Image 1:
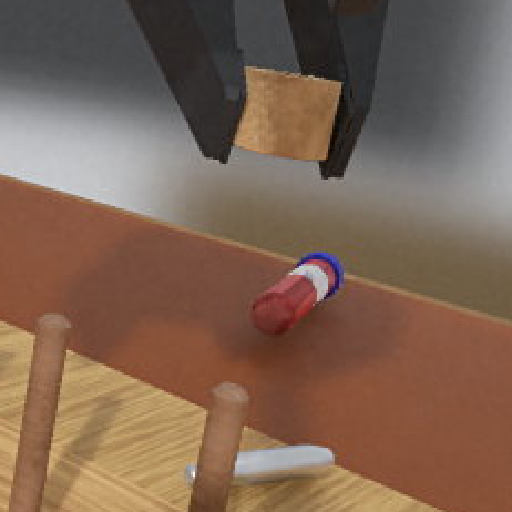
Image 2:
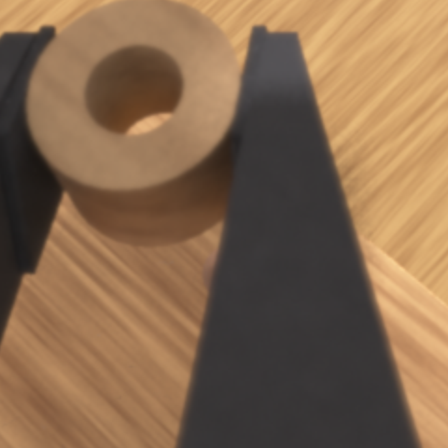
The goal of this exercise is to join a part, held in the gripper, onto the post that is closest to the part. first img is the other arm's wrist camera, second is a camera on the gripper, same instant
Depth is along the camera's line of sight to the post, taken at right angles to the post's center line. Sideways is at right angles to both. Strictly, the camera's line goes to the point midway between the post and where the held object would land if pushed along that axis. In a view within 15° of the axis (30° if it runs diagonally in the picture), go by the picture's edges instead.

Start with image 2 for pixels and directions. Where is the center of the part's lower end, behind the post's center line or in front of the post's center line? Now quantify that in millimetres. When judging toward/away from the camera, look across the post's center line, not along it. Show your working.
Image 2: leading end at [161, 154], post at [230, 267]
Image 1: leading end at [277, 151], post at [232, 386]
Let g be the gap along the axis, d the offset away from image 2's camera, and s the offset to the right in image 2
s ≈ -2.2 mm
In image 2 it looks 11.5 mm out along the axis: 0.34 g + 0.94 d + 0.02 s = 11.5
In image 1 it looks 42.3 mm out along the axis: 0.95 g - 0.25 d - 0.2 s = 42.3
Solving: g = 43.2 mm, d = -3.3 mm
Final answer: In front, 3.3 mm
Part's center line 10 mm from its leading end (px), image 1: [288, 95]
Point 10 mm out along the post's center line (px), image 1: [242, 335]
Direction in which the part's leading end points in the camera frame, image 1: [-0.15, 0.96, 0.22]
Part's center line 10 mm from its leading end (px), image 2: [141, 107]
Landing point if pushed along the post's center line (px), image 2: [223, 301]
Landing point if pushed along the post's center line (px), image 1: [231, 379]

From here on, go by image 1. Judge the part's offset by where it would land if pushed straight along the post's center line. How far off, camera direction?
4.1 mm too far from the camera.

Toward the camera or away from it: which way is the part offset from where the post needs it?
Away
